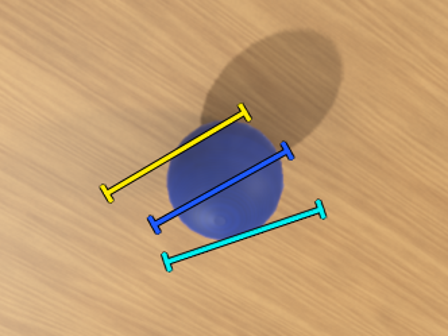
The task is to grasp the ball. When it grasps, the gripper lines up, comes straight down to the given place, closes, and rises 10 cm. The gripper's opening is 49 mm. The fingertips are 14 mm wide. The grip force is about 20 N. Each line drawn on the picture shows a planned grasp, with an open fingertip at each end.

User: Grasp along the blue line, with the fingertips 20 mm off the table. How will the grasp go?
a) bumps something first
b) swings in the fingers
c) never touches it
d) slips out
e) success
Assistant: e
